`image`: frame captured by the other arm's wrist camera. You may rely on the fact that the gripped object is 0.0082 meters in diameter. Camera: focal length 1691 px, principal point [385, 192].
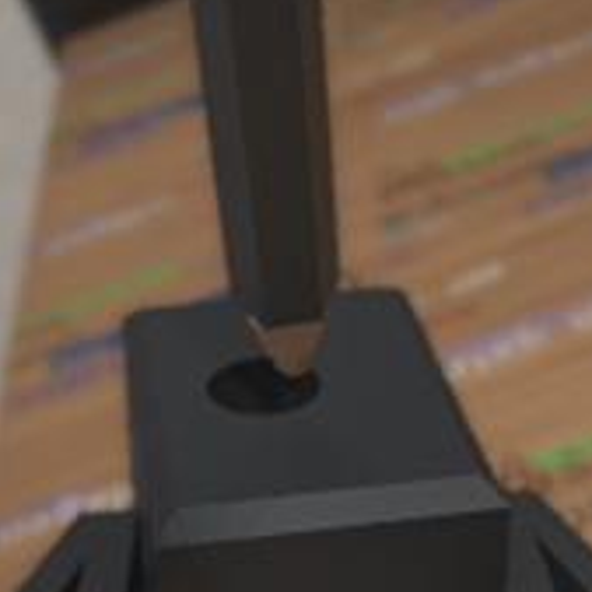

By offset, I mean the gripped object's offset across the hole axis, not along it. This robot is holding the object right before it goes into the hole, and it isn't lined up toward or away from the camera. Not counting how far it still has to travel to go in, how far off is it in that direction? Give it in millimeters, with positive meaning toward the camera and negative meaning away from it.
+3.4 mm
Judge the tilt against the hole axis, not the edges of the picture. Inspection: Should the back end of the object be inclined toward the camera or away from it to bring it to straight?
The back end should be inclined 20° away from the camera.
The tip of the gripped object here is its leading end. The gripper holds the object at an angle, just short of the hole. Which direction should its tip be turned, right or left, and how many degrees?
Left, 3 degrees
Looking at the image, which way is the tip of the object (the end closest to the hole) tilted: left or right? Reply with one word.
right
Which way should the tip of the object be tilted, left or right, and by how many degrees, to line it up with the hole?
Left, 3 degrees
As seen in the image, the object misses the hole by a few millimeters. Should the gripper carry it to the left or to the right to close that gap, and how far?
To the left, 2.5 mm
